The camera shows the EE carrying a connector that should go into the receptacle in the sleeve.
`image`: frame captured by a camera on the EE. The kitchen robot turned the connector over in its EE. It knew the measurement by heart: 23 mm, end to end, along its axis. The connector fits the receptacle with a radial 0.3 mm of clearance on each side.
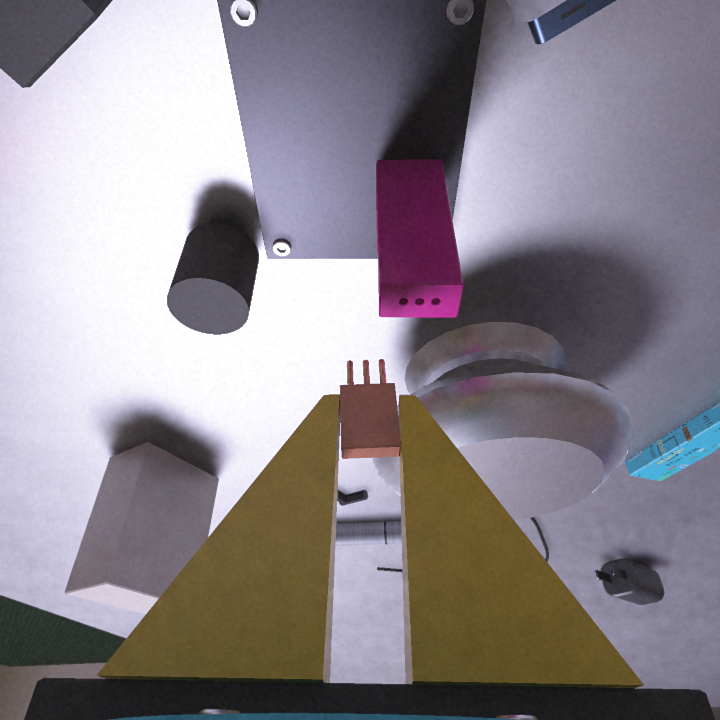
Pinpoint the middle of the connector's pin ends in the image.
(365, 361)
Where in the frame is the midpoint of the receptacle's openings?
(419, 301)
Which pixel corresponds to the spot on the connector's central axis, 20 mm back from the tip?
(370, 441)
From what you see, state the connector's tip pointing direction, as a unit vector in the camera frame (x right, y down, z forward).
[-0.04, -0.78, 0.62]
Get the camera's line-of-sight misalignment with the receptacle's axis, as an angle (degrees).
45.5 deg
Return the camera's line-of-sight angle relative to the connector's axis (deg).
51.7 deg
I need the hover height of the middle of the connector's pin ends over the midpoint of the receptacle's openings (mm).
8.5 mm
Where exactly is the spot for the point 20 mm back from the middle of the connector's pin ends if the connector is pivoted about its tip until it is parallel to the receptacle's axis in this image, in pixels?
(365, 441)
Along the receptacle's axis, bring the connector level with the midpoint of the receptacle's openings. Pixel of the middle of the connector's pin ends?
(365, 332)
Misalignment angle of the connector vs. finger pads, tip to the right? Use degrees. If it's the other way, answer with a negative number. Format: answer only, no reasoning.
-3.3
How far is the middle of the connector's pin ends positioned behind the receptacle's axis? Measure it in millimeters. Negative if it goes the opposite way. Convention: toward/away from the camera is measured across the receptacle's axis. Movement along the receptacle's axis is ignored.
9.1
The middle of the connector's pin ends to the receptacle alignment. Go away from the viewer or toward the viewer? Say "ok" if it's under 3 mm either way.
toward
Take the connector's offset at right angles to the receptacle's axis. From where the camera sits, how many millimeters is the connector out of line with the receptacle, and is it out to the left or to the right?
12.4 mm, to the left
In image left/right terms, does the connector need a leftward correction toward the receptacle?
No
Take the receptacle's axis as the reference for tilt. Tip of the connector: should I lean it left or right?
Right.
